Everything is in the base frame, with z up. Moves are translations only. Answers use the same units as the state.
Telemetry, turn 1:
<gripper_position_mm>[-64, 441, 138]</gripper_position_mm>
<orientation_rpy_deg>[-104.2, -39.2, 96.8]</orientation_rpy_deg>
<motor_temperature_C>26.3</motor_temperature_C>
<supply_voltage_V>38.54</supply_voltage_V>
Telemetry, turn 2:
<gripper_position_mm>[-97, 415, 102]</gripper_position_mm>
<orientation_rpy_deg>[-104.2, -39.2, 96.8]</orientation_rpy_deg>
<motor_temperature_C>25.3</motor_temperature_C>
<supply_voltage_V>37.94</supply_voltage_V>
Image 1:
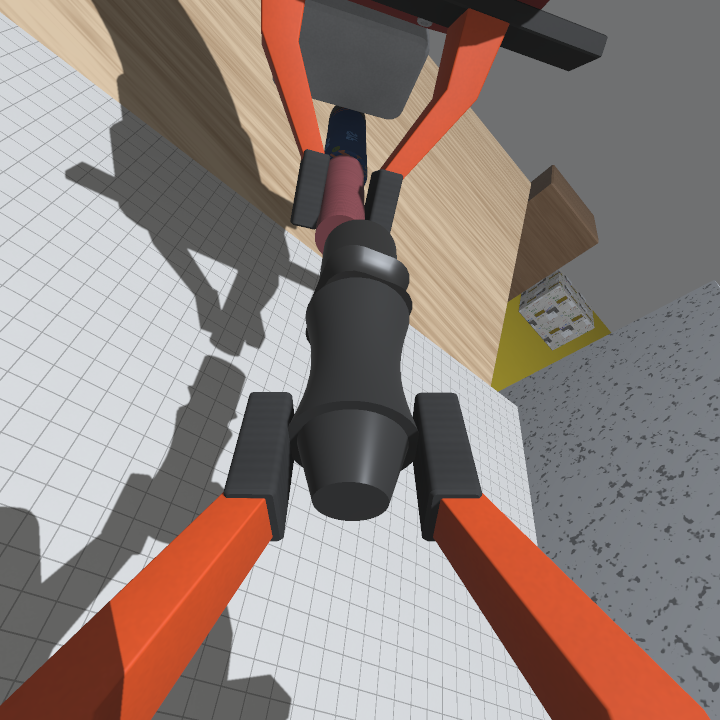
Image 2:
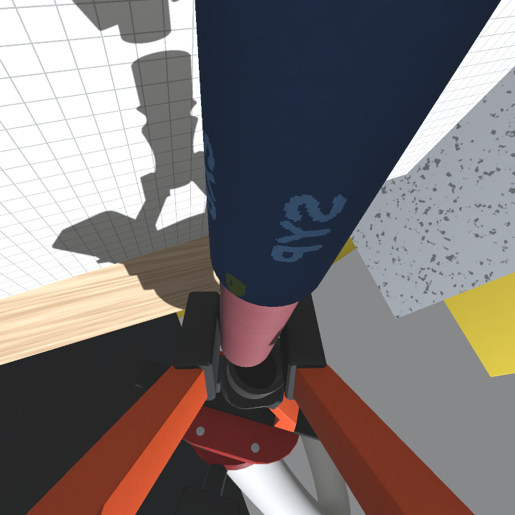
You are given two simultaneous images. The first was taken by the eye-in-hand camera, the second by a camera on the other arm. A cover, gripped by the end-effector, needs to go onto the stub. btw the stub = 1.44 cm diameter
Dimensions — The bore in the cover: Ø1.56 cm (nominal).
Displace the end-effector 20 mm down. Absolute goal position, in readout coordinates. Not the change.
[-97, 415, 82]
